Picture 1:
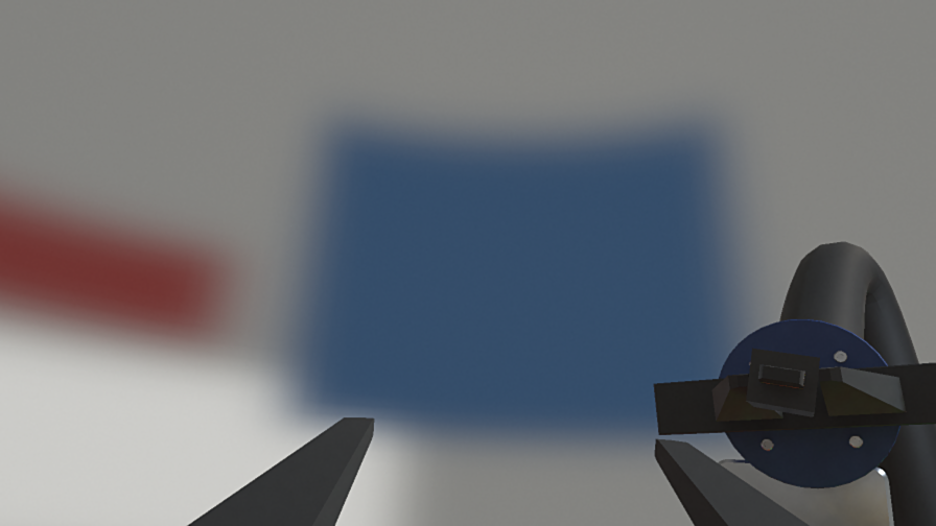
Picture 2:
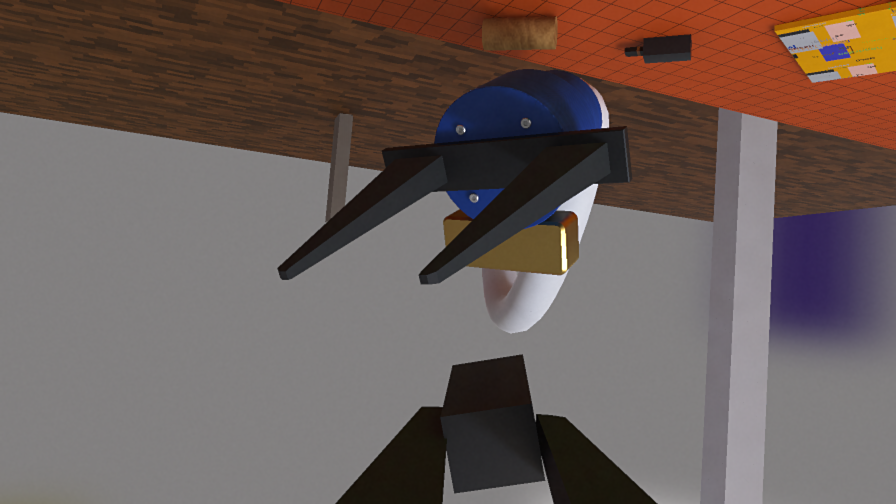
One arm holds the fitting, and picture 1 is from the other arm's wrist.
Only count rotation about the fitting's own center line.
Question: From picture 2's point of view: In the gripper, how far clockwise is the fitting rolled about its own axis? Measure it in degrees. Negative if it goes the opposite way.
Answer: -14

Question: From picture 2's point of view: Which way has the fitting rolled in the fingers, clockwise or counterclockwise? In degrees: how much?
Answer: 14° counterclockwise

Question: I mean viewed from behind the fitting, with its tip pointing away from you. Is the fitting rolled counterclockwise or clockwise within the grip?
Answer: Counterclockwise

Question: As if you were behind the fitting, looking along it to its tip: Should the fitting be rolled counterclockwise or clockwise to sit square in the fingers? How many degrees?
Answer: 14° clockwise
